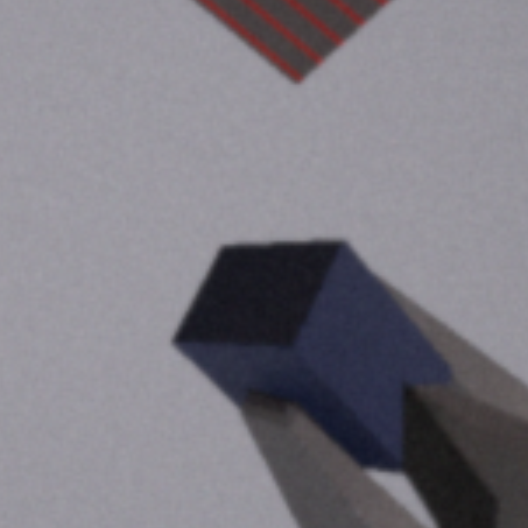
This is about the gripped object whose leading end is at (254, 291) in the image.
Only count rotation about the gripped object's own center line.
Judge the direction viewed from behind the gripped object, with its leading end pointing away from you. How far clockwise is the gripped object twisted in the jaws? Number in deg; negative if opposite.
8
